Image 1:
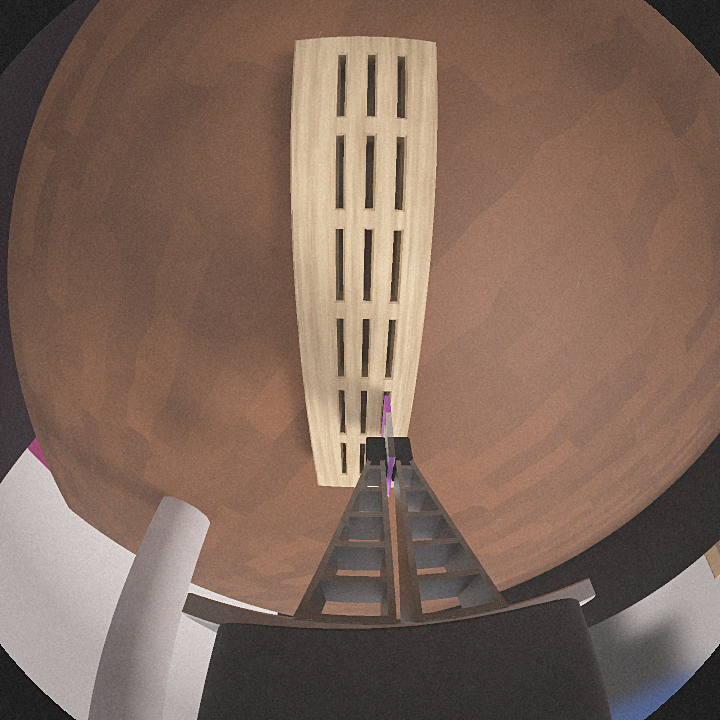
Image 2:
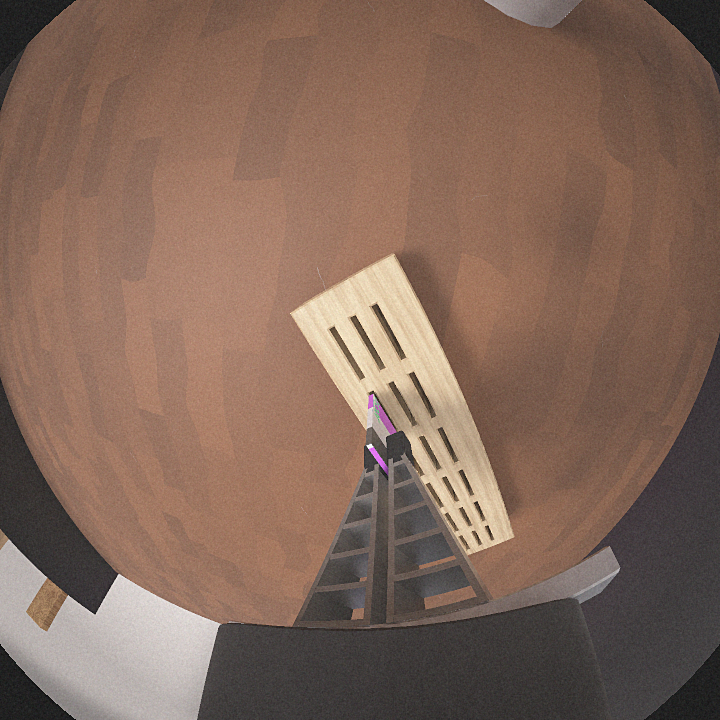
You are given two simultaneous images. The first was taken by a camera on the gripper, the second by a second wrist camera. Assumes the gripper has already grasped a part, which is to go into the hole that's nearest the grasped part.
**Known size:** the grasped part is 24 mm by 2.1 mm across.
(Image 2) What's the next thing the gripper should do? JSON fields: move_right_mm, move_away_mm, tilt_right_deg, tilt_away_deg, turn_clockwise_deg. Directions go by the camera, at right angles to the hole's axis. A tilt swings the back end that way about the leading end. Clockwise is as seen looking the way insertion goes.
{"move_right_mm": 0.0, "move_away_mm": 0.1, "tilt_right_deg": 0, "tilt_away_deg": 0, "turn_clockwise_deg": 0}
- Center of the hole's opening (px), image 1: [385, 414]
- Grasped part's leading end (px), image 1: [385, 417]
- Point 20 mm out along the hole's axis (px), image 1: [387, 449]
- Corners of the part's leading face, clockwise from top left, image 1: [384, 395], [389, 395], [385, 437], [380, 437]
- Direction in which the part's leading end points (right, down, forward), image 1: [0.02, -0.51, 0.86]
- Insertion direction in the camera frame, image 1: [0.02, -0.51, 0.86]
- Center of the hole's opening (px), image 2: [384, 414]
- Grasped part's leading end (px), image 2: [384, 416]
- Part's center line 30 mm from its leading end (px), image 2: [385, 464]
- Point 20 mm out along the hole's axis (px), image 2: [385, 443]
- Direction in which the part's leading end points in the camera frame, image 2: [0.06, -0.37, 0.93]
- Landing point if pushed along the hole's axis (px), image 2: [384, 414]
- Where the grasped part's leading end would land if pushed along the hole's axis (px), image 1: [384, 415]
